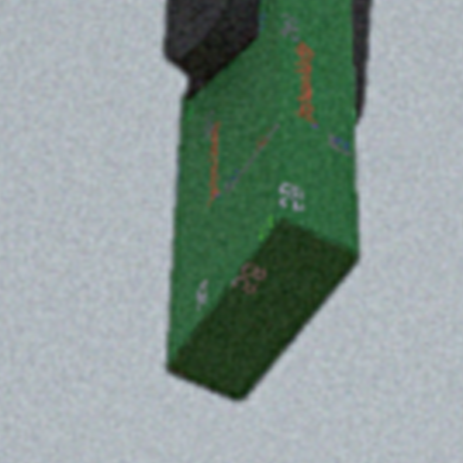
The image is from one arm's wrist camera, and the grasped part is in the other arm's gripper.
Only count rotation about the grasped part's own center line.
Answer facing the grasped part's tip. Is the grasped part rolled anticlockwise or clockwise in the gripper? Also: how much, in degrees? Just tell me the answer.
12° anticlockwise

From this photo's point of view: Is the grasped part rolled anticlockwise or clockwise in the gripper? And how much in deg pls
12° anticlockwise

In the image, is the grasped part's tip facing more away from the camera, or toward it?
toward

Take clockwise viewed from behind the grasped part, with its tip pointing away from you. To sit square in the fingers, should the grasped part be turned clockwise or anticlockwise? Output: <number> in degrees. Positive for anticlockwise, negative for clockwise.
12

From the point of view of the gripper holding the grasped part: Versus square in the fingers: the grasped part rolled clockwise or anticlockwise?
clockwise
